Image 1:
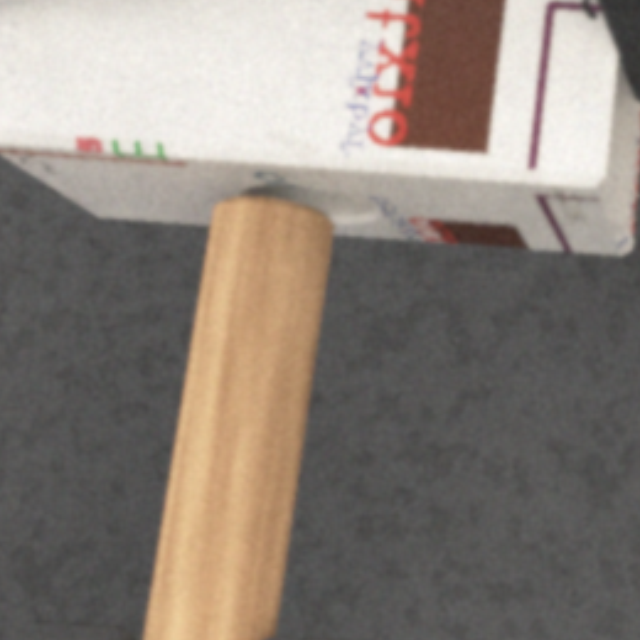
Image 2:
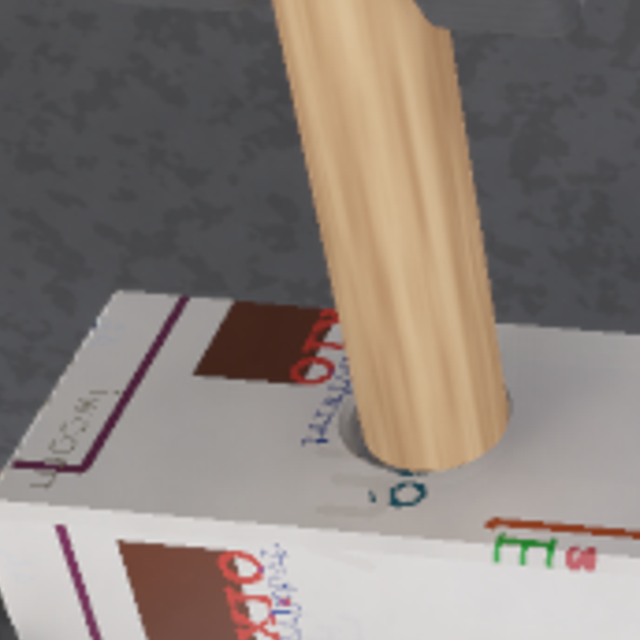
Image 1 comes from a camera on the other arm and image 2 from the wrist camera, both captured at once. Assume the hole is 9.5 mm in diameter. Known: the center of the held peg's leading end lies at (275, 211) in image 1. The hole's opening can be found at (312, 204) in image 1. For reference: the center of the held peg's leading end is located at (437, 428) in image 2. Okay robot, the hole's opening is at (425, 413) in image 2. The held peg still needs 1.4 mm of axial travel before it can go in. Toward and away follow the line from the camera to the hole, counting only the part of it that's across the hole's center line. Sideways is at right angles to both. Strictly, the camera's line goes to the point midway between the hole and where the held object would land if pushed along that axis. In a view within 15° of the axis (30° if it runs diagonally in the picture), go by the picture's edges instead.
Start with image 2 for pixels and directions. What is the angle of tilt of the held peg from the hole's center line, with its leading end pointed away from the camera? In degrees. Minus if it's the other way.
0

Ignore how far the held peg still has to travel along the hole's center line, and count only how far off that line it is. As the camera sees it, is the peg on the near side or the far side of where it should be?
the near side

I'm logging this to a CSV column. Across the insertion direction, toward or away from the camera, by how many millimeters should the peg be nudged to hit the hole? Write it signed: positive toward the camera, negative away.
-3
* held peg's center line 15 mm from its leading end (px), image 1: (245, 408)
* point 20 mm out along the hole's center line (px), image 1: (274, 463)
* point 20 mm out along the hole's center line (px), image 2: (376, 148)
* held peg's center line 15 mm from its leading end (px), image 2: (401, 231)
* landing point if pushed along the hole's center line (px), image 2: (440, 445)
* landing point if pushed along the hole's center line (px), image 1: (278, 193)

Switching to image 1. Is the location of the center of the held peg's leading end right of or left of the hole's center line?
left

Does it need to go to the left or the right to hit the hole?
right
